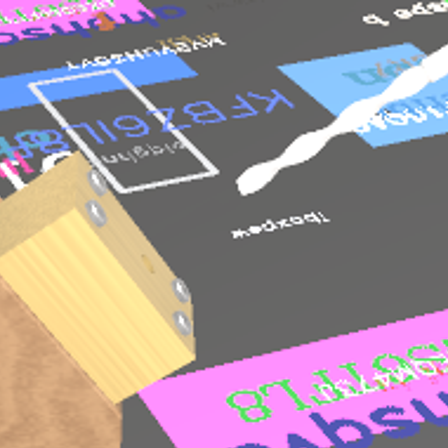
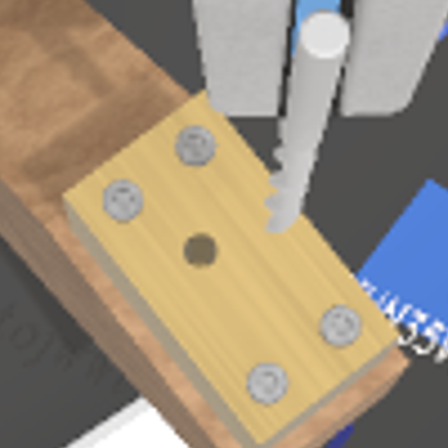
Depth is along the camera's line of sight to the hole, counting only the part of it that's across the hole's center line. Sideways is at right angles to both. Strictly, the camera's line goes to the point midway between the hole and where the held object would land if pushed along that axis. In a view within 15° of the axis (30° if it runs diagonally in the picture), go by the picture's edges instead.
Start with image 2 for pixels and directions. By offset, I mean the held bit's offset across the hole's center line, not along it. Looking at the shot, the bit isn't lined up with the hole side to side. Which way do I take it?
Left
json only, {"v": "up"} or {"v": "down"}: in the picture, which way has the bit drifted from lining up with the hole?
{"v": "down"}
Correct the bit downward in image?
No
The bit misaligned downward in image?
Yes
